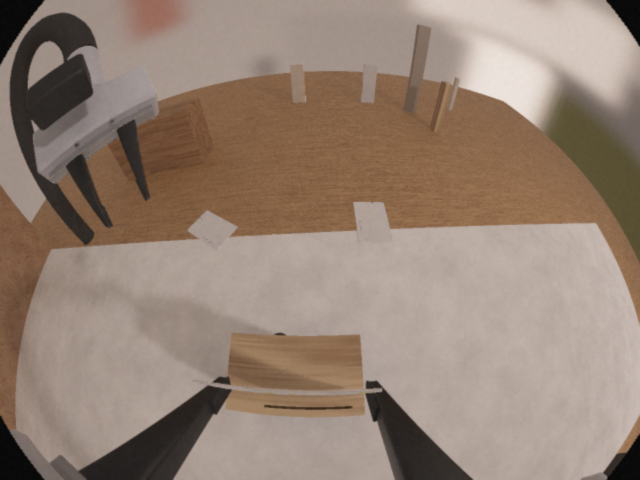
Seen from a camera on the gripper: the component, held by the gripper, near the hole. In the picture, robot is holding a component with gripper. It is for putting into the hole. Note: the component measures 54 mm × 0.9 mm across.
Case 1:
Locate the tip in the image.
(308, 391)
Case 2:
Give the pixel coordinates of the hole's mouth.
(307, 408)
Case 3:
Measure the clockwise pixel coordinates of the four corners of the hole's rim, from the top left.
(264, 404), (351, 405), (351, 408), (264, 407)
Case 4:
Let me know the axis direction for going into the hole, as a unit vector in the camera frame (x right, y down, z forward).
[0.00, 0.59, 0.81]
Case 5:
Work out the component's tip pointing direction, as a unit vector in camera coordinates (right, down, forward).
[0.02, 0.60, 0.80]
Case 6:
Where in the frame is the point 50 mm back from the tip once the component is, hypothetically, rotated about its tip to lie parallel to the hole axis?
(300, 393)
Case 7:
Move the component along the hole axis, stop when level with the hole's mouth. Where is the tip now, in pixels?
(308, 390)
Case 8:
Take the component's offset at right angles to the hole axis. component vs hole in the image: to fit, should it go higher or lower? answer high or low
low
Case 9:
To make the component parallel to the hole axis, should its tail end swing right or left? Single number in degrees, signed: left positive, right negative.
-1
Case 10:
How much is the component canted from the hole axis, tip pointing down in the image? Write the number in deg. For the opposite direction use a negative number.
1
